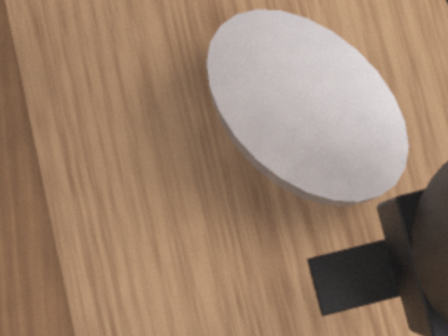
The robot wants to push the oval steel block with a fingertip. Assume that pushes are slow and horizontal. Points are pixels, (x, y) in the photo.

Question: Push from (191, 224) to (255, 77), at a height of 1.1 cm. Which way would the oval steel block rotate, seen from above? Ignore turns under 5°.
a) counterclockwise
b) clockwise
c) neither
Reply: b
